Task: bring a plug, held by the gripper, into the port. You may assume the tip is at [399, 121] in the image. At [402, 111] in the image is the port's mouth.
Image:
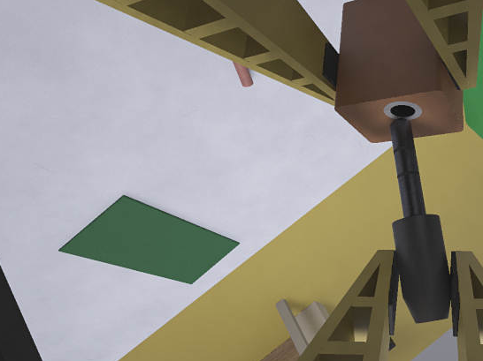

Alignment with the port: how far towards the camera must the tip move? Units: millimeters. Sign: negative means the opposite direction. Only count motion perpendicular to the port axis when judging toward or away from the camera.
5.5
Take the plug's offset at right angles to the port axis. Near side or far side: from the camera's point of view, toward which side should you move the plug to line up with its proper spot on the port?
Near side
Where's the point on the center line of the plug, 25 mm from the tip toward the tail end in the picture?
[412, 203]
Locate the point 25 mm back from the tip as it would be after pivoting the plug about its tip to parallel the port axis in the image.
[396, 203]
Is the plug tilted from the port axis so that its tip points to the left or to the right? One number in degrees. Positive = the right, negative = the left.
-10
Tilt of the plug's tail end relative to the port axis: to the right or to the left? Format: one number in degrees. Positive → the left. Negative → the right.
-10
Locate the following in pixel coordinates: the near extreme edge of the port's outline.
[403, 104]
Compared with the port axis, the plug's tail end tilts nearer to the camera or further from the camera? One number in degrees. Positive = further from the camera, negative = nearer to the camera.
1
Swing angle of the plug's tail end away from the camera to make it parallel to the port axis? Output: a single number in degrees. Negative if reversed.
-1
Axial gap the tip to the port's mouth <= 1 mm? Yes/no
yes
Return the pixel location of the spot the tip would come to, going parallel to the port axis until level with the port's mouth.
[399, 120]
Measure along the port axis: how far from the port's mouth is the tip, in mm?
0.5 mm
